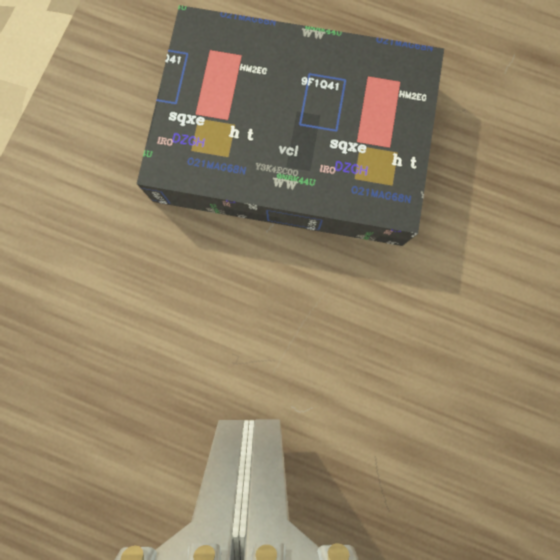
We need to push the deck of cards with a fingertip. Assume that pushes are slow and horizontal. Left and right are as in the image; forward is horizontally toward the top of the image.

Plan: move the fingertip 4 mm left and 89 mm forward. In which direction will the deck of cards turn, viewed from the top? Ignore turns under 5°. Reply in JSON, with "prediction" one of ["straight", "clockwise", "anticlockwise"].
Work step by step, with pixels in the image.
The push goes from (250, 441) to (240, 171).
In the image, it goes mostly up.
The center of mass is at (293, 128).
The push's line passes left of the center of mass.
Pushing up, left of the center of mass, turns it clockwise.
Answer: {"prediction": "clockwise"}
